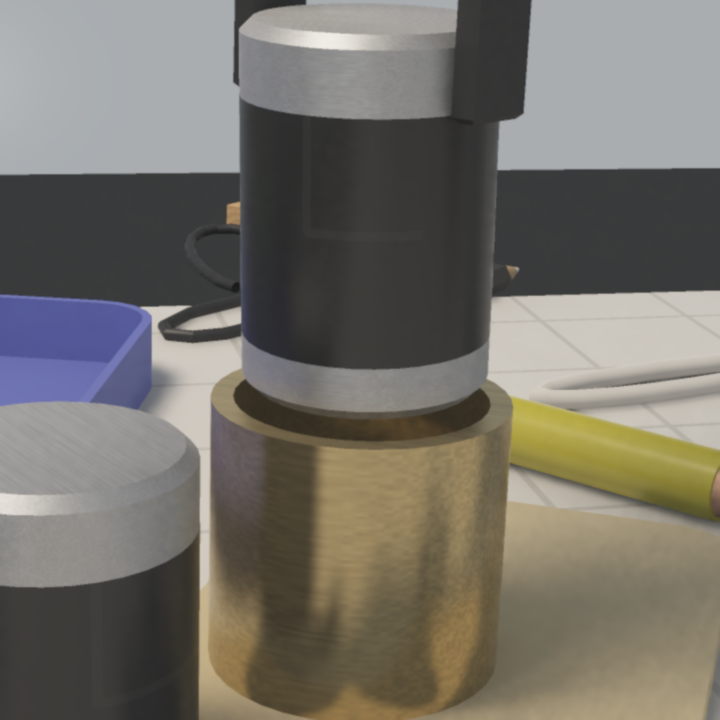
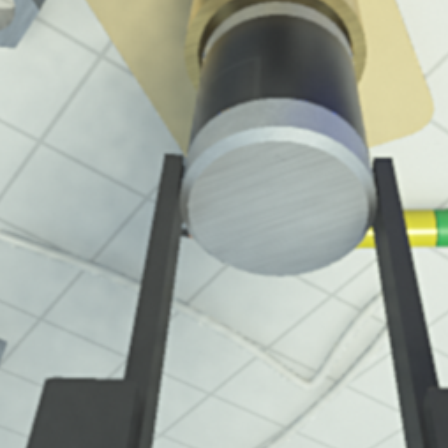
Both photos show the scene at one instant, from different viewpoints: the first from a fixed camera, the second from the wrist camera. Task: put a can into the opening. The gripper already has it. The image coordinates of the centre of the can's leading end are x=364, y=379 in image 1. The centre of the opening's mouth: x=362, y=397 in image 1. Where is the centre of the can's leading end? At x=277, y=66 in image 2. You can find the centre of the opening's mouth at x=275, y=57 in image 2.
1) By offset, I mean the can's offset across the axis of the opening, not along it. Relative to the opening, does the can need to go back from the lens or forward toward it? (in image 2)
Forward toward the lens, 1.4 mm.
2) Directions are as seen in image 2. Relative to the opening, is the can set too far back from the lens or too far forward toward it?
Too far back from the lens, 1.4 mm.
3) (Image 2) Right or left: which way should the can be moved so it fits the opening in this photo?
left
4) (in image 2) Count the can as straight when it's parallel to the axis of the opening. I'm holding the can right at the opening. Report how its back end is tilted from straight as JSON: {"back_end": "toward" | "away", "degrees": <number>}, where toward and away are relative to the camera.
{"back_end": "toward", "degrees": 2}
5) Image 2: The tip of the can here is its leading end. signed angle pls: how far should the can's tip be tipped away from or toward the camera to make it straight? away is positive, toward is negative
-2°
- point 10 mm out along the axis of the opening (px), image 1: x=364, y=341
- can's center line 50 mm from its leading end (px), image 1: x=369, y=88
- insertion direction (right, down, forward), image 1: [-0.04, 0.95, 0.30]
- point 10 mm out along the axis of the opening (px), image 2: x=275, y=76
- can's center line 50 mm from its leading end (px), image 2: x=277, y=179
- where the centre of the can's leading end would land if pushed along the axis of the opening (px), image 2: x=277, y=61
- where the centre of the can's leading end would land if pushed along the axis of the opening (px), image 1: x=364, y=394
